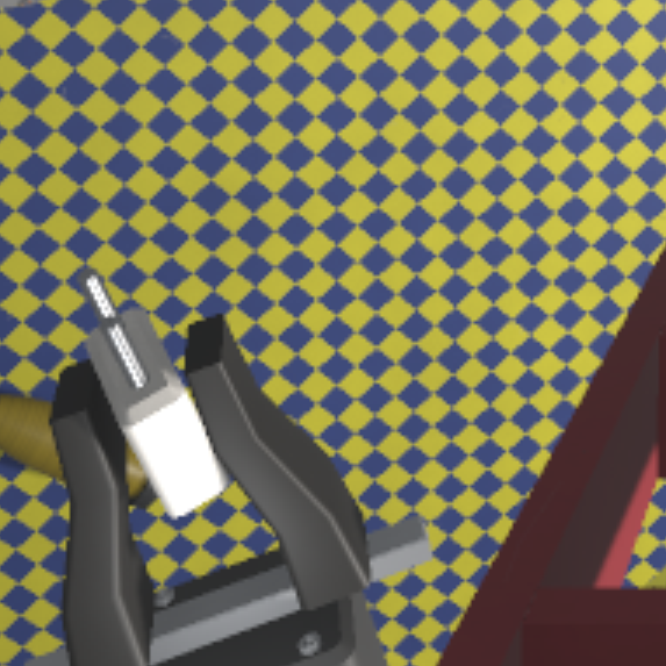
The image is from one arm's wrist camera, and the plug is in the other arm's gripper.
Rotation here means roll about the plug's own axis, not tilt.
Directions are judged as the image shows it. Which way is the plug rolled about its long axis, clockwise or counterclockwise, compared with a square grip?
counterclockwise
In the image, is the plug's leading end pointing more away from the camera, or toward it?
toward
